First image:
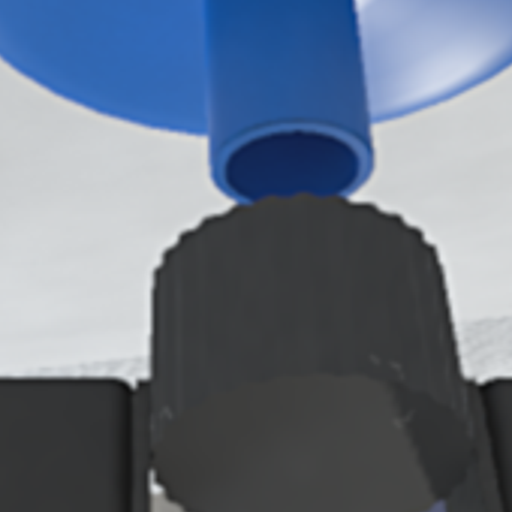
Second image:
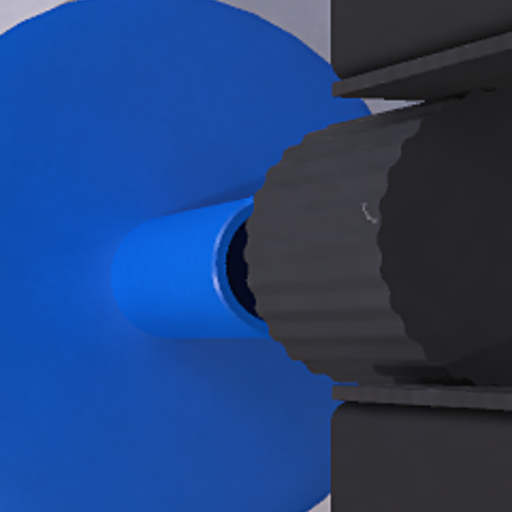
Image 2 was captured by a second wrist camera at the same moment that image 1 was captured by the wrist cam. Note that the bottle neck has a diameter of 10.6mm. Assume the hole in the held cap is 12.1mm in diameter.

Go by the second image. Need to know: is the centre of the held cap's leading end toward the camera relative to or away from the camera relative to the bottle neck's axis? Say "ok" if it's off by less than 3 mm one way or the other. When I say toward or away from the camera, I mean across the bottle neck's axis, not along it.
ok

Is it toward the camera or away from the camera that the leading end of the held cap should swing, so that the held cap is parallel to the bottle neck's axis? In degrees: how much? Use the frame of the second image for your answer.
away, 7.2 degrees

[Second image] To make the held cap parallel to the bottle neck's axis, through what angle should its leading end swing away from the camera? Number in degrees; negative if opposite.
7.2

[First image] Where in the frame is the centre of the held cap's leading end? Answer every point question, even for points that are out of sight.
(296, 288)

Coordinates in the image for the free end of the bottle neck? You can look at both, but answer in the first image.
(292, 170)

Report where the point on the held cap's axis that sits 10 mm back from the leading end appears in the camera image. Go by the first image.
(309, 438)

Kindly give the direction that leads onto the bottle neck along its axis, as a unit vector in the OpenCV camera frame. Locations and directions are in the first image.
[-0.01, -0.79, 0.61]

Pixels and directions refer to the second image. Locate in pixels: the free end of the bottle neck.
(282, 265)

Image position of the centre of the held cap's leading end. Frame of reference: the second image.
(359, 253)

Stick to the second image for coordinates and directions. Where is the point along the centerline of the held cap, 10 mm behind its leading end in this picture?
(484, 240)

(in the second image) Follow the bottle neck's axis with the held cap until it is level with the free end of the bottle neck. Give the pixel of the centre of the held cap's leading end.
(286, 261)

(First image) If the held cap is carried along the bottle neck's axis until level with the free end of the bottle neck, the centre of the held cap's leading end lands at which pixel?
(287, 167)

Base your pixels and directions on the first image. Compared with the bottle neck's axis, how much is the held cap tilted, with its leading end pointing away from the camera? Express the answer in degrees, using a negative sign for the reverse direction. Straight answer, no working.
7.2
